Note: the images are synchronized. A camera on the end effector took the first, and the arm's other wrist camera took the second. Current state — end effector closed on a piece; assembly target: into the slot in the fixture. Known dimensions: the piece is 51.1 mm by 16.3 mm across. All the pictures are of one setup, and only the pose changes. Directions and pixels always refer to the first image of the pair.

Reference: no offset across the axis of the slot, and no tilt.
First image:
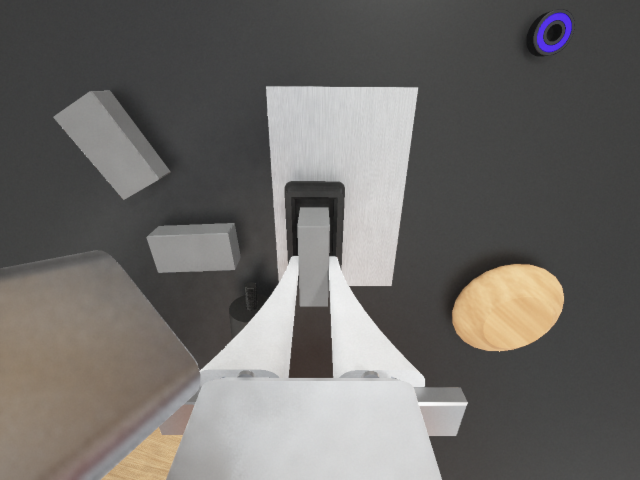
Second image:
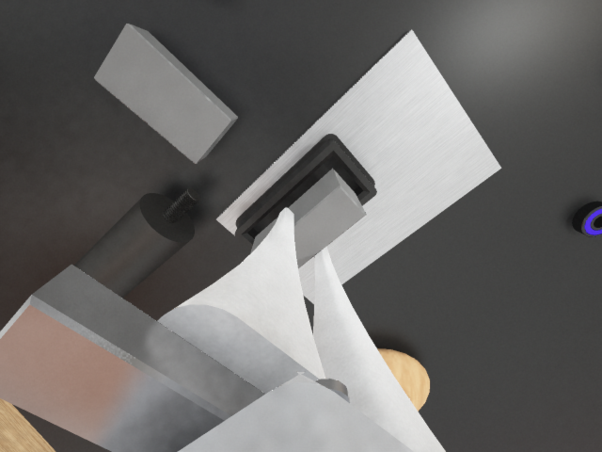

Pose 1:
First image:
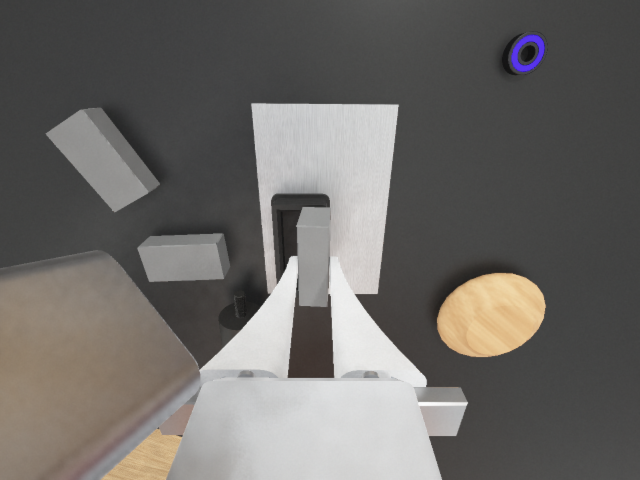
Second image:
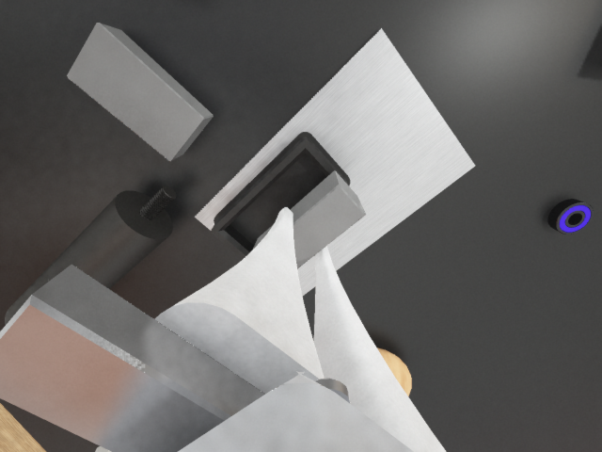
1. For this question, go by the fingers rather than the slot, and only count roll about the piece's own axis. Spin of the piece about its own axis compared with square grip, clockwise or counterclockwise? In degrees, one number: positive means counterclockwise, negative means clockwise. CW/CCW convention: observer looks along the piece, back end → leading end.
0
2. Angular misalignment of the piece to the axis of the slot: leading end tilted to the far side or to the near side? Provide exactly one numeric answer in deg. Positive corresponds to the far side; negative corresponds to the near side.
-1
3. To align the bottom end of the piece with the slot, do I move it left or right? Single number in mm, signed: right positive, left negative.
-9.9
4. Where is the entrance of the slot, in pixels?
x=300, y=255
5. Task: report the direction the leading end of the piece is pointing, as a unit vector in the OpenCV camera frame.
[0.07, -0.46, 0.89]
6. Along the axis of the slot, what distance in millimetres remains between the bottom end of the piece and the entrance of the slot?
3.7 mm

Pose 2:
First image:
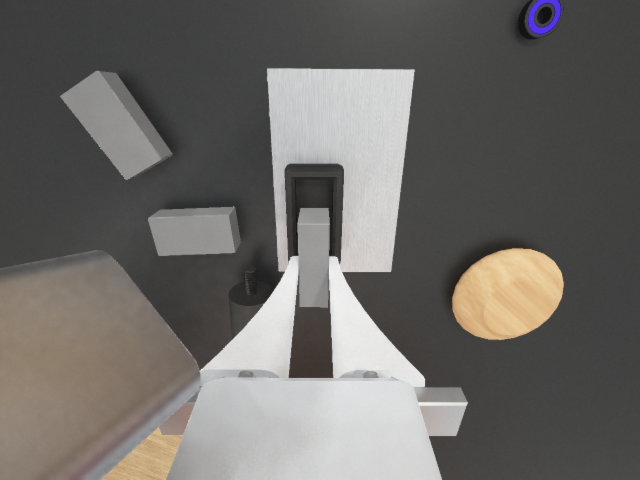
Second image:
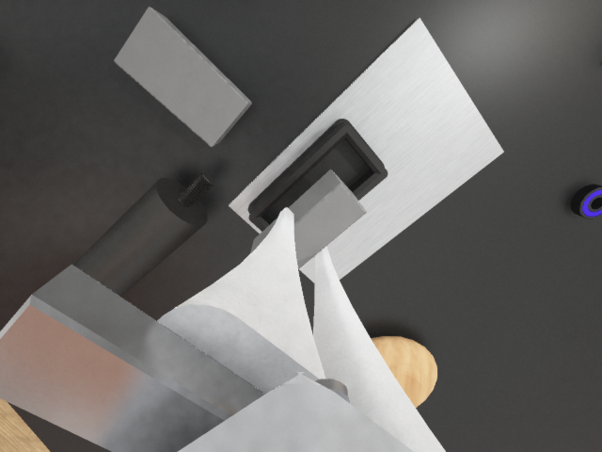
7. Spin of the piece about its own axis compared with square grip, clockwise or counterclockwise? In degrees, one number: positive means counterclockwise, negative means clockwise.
0
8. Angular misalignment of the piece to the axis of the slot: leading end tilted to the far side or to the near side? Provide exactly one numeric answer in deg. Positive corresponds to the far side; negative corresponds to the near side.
1
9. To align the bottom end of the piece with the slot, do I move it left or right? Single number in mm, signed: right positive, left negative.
-0.7
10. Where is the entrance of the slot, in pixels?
x=314, y=226
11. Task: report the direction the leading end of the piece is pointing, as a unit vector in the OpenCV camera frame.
[0.00, -0.40, 0.92]
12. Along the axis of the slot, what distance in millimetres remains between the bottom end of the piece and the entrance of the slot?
7.9 mm

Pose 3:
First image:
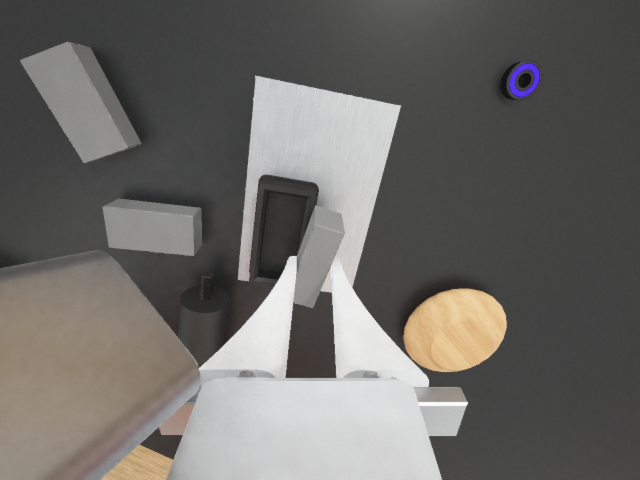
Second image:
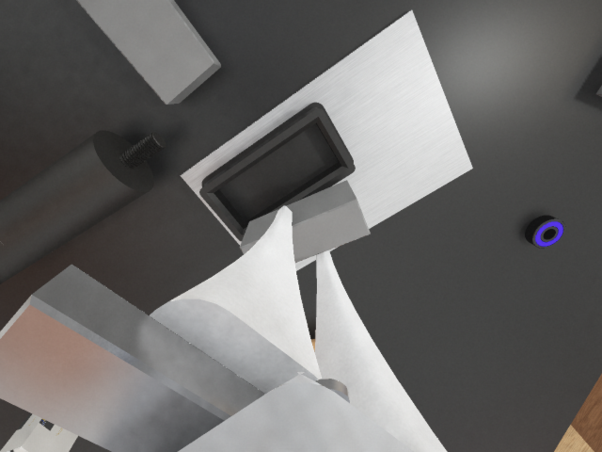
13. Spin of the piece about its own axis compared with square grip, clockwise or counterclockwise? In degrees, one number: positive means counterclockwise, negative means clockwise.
-19
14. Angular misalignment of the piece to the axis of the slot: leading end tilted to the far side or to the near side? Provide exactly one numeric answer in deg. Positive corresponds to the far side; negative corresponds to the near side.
-3
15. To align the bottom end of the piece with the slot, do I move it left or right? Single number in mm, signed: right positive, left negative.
-21.0
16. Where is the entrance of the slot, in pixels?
x=280, y=241
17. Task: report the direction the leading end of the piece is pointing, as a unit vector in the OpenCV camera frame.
[0.00, -0.45, 0.89]
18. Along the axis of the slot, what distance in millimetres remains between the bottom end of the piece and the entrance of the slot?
1.6 mm

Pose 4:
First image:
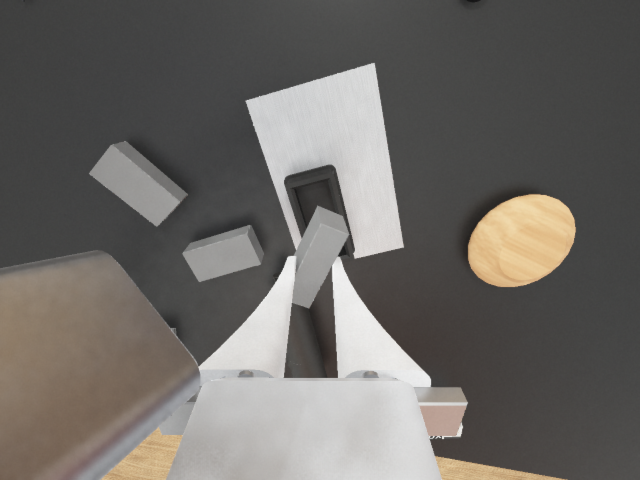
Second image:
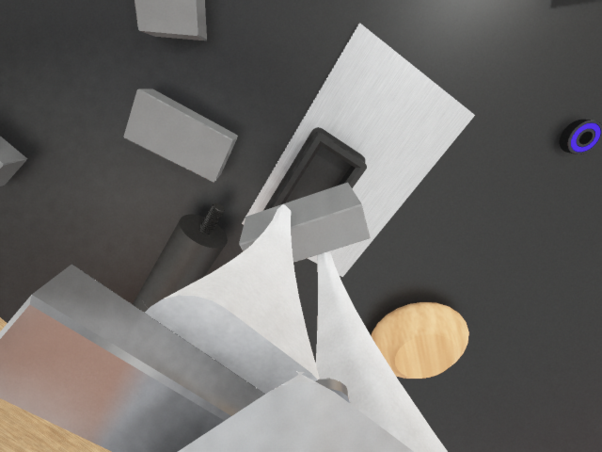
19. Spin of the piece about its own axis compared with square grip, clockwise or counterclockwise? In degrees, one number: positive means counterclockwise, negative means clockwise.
-25
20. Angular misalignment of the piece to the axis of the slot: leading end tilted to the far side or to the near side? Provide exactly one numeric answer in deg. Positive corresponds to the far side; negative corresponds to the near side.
1
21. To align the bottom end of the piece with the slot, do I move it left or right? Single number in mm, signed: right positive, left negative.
6.6
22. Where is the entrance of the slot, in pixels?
x=321, y=224
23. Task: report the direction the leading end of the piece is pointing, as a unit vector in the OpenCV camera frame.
[-0.07, -0.44, 0.90]
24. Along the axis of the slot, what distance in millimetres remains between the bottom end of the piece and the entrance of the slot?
28.2 mm
